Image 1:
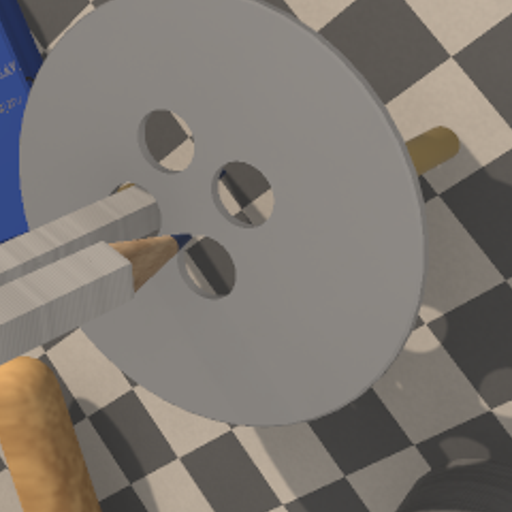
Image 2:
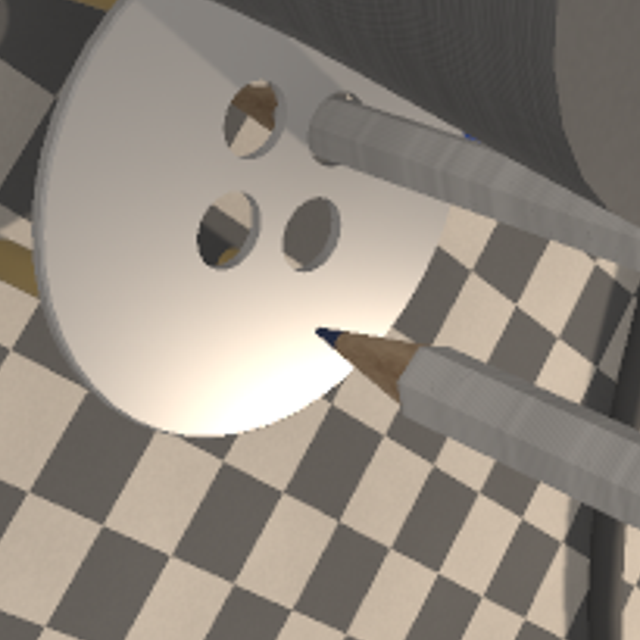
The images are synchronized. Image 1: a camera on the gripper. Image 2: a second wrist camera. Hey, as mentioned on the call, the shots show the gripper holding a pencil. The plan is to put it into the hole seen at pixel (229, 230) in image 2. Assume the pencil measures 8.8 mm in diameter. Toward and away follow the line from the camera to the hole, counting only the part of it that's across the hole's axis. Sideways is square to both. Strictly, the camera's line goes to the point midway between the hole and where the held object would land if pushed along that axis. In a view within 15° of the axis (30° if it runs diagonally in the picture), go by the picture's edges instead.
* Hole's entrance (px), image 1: [241, 195]
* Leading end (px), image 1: [188, 236]
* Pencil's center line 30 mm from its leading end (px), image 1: [36, 308]
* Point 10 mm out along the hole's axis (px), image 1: [201, 214]
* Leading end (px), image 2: [318, 330]
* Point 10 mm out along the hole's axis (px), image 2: [283, 252]
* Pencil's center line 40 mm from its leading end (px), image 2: [587, 455]
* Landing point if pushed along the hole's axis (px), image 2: [185, 272]
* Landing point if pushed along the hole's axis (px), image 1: [288, 186]

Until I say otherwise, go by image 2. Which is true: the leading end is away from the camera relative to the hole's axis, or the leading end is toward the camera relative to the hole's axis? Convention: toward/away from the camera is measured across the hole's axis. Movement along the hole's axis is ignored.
Toward

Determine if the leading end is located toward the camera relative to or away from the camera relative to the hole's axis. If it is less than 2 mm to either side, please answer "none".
Toward

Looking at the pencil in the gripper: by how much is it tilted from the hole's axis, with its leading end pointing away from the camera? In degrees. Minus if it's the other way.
-1
